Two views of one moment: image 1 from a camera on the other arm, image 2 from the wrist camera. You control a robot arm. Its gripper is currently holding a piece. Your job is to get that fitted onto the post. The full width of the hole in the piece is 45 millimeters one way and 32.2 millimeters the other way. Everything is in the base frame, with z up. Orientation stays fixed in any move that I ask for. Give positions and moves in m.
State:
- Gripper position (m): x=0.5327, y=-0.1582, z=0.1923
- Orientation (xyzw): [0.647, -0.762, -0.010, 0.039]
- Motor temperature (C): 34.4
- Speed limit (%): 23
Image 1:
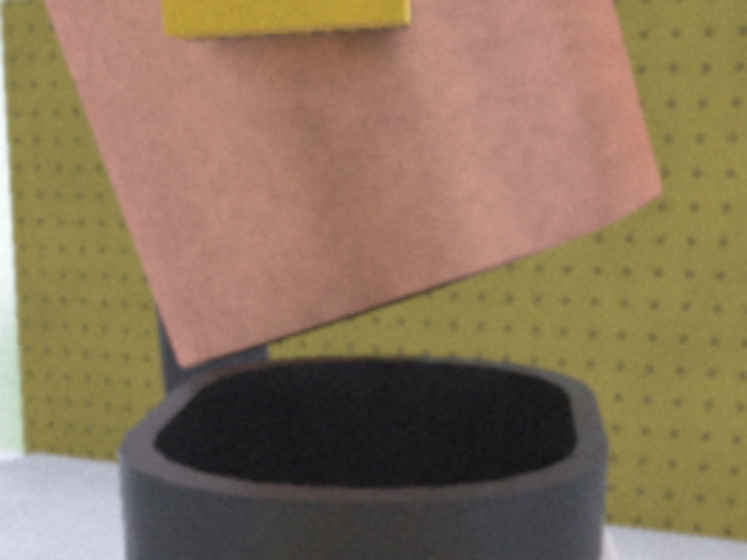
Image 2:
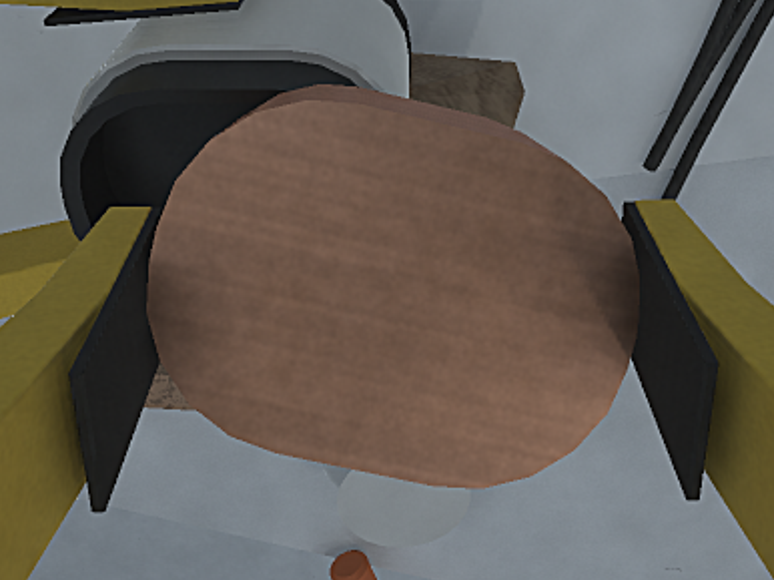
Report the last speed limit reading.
23%
